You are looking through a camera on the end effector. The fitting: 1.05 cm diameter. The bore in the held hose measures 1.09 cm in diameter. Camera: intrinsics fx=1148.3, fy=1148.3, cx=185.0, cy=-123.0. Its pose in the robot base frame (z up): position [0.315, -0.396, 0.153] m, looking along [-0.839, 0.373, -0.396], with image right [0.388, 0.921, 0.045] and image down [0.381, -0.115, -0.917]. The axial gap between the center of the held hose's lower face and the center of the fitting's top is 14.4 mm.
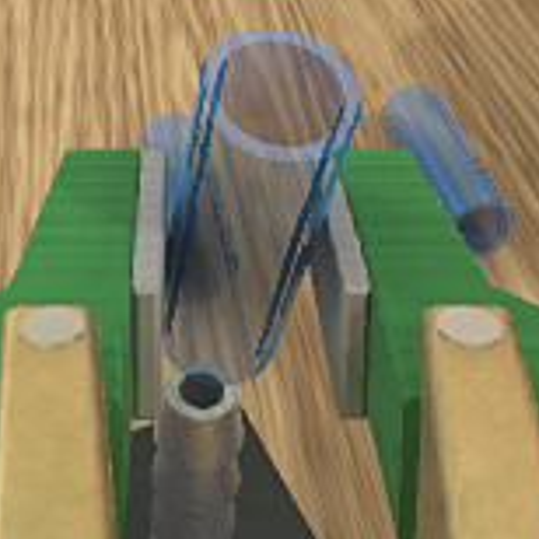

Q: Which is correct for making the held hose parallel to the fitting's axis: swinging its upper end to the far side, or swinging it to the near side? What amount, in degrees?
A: 18 degrees to the far side

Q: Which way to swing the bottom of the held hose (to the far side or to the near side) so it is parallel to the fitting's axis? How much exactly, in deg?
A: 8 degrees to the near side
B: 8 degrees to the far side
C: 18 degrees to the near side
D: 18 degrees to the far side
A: C

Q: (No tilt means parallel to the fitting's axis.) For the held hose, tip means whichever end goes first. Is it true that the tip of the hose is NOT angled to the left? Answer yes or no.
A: no

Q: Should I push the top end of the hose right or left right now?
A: Left

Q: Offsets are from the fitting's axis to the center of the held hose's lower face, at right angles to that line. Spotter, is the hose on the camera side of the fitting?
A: Yes

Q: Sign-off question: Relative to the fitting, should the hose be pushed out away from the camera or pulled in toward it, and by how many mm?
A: Out away from the camera, 4 mm

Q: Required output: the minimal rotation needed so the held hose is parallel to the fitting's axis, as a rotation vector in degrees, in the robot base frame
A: [-3, -19, 0]

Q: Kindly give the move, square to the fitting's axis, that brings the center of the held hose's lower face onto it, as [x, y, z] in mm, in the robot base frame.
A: [-4.3, 0.9, 0.0]

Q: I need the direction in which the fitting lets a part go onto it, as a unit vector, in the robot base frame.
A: [0.00, 0.00, -1.00]

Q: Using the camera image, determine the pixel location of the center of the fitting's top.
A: [201, 390]

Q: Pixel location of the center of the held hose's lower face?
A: [216, 322]

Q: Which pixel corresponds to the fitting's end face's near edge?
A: [199, 419]

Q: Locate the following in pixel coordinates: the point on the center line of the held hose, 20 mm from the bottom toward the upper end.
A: [244, 221]

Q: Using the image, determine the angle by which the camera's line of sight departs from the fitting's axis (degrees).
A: 43

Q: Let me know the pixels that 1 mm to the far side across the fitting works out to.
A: 7.0

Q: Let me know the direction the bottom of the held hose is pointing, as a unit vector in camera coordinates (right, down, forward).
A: [-0.11, 0.74, 0.66]

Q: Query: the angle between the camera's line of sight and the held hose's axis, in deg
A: 28

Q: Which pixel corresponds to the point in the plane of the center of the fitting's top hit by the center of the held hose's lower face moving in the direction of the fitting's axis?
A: [209, 421]

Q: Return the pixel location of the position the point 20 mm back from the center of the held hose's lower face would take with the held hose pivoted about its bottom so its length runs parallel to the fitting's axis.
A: [228, 168]

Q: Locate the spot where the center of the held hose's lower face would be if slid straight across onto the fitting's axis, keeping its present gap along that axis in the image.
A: [208, 293]
